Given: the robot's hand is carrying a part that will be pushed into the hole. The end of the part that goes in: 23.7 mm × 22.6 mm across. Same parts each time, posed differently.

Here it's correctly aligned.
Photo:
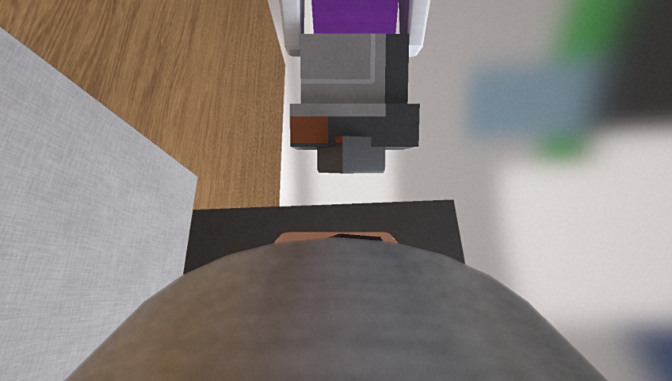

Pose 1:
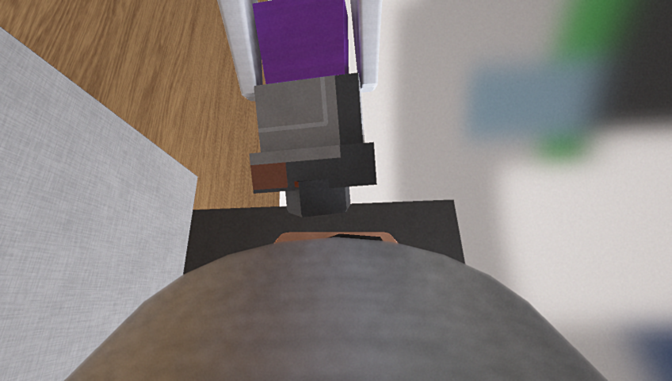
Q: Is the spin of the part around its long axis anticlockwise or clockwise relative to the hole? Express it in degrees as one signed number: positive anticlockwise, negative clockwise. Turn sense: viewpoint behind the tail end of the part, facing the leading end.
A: -8
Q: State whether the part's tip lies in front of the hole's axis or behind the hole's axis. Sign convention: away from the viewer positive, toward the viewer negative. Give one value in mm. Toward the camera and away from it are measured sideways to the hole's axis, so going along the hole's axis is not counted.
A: 0

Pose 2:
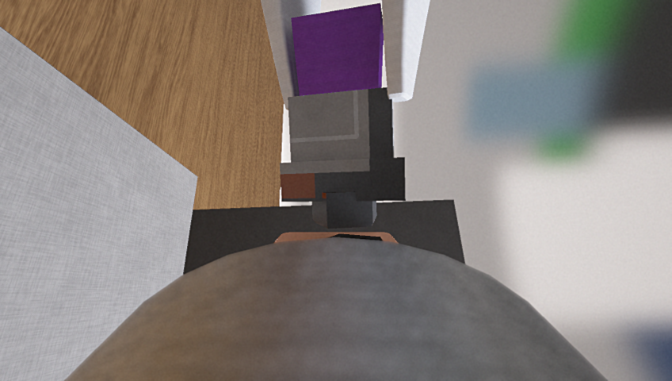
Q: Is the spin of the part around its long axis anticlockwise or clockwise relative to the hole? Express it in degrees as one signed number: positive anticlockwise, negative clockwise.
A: -13
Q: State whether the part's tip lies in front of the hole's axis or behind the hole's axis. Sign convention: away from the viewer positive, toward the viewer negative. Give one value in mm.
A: 0

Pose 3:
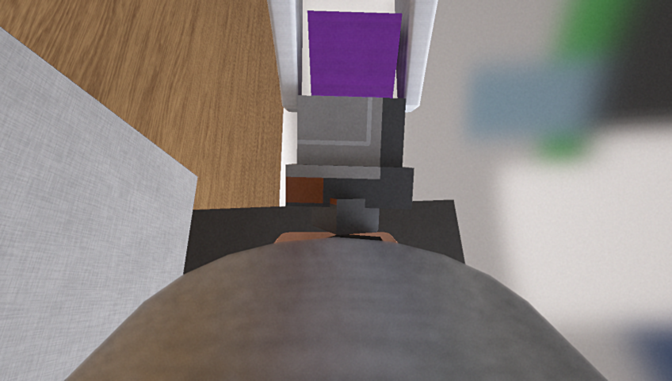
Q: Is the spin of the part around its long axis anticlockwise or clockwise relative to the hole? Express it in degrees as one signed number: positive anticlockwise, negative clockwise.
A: 0
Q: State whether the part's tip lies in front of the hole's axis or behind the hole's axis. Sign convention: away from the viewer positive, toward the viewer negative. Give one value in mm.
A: 0

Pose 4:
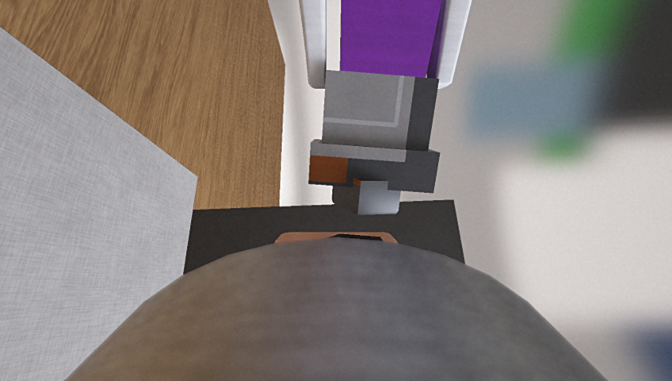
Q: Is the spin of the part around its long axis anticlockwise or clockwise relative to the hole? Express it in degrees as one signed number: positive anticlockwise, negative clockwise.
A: 0
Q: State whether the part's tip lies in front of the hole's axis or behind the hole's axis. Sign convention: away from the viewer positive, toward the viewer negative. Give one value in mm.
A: 2

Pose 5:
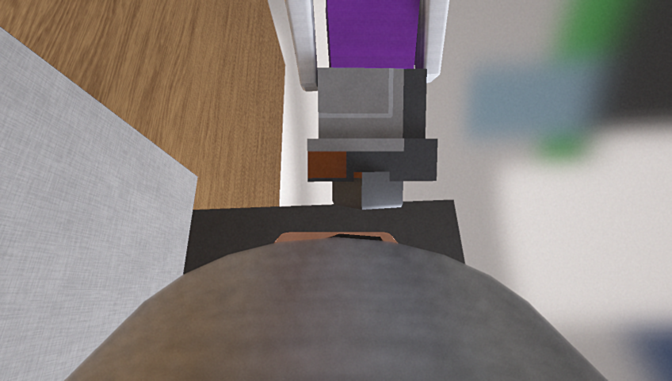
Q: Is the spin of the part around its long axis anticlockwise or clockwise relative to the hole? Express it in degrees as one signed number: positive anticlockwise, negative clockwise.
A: 2
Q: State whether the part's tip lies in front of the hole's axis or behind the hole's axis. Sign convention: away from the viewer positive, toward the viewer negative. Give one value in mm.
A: -1

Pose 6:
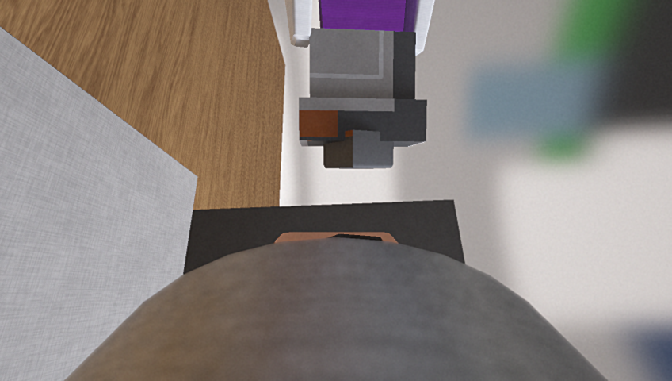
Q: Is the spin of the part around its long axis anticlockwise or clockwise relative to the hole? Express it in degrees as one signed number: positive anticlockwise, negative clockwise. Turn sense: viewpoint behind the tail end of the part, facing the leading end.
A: 4
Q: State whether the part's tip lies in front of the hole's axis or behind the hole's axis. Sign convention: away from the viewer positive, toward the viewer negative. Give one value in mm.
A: 0

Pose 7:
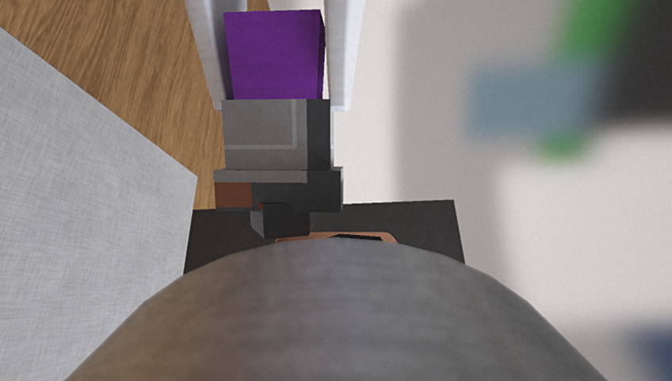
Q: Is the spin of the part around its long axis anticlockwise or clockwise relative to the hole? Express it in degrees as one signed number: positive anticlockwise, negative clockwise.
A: -4
